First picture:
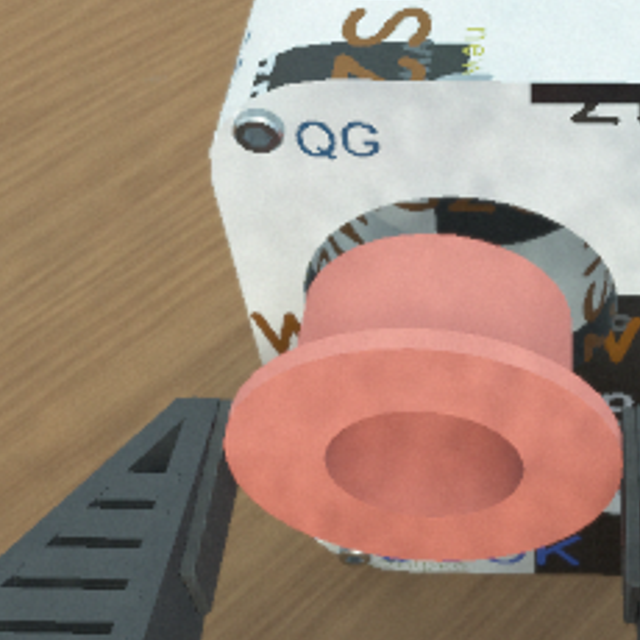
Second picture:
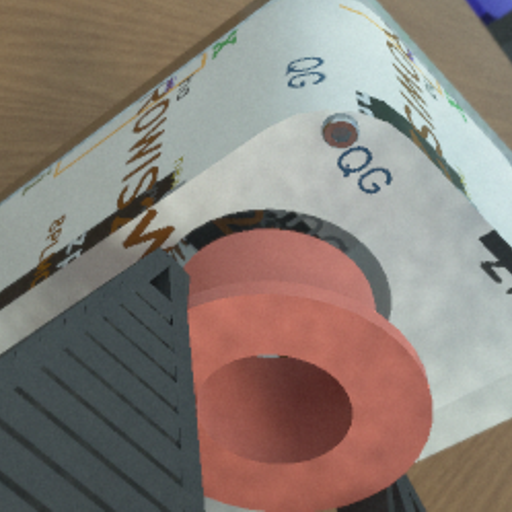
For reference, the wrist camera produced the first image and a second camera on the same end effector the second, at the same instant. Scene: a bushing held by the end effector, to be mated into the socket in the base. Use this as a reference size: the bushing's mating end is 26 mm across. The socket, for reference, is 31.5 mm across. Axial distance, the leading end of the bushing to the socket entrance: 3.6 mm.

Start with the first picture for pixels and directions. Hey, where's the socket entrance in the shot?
(460, 304)

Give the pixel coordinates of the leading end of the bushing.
(438, 322)

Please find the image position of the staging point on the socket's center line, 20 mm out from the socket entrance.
(446, 481)

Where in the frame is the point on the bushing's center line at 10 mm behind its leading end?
(430, 409)

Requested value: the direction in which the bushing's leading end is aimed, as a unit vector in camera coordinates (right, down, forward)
[0.03, -0.72, 0.70]

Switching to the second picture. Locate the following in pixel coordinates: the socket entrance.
(271, 302)

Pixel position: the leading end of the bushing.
(272, 308)

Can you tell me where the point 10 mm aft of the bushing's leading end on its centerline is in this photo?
(273, 369)

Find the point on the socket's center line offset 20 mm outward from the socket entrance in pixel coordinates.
(273, 429)

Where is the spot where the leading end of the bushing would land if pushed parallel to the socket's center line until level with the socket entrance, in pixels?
(271, 288)

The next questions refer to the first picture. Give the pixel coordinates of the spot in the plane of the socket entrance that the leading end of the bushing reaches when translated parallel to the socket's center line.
(441, 294)

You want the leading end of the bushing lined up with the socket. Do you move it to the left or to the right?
Right

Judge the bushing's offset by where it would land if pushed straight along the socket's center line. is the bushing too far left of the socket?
yes

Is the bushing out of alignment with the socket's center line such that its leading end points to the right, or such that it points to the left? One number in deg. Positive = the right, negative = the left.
0

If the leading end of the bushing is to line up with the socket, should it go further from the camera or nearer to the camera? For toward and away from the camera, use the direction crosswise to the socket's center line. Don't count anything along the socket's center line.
Further
